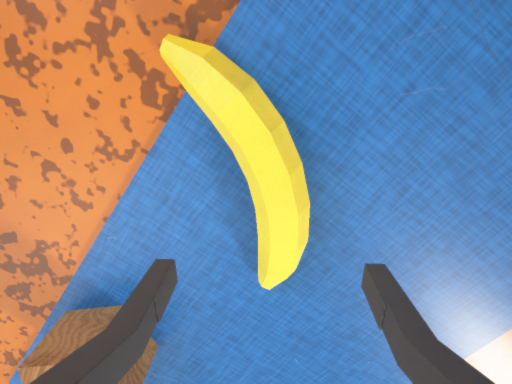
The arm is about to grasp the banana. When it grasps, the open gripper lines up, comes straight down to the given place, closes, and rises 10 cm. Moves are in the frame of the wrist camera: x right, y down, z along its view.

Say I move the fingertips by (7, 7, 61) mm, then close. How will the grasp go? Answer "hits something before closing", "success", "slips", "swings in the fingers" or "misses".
success

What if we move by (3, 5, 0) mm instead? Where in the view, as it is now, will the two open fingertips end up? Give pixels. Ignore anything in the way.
(184, 285) and (370, 290)

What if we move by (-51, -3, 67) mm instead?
(118, 234) and (228, 236)

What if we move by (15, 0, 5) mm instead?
(222, 266) and (401, 270)
